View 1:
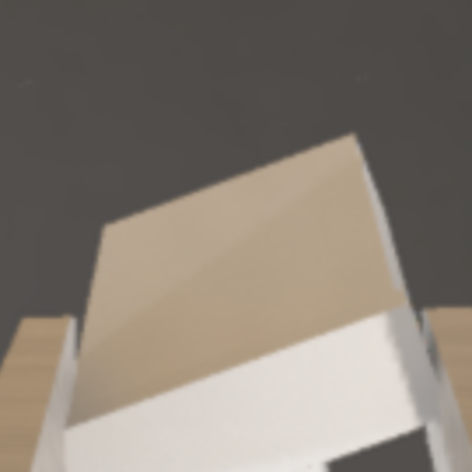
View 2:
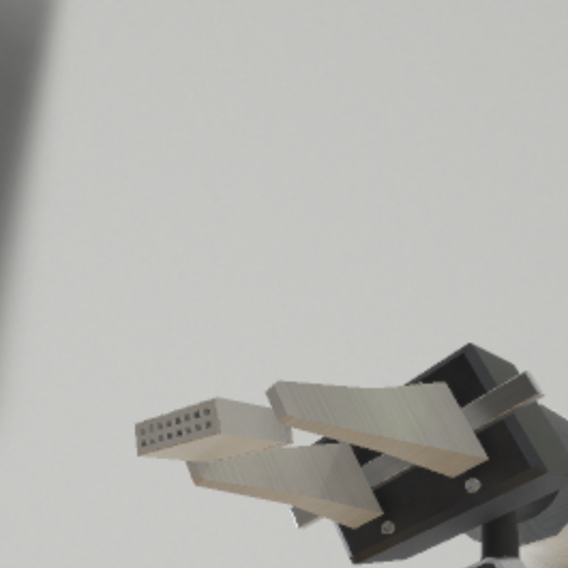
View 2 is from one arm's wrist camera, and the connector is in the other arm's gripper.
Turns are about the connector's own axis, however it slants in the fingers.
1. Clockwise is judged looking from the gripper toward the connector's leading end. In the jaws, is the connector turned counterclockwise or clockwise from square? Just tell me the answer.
counterclockwise
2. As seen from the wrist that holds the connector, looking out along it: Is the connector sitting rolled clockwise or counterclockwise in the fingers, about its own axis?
counterclockwise
